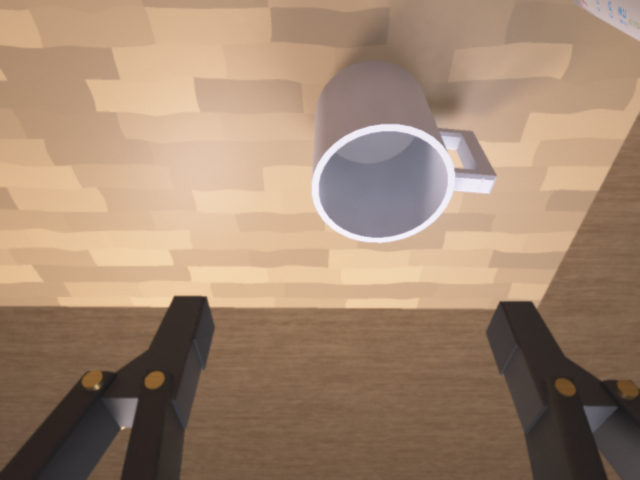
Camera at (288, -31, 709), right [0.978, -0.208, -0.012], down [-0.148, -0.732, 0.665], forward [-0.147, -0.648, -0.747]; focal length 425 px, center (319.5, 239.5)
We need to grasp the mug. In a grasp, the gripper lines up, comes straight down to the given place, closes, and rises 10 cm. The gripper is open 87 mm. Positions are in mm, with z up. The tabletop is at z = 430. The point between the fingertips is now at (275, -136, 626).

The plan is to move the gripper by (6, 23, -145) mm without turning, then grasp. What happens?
The fingers miss it, and close on air.
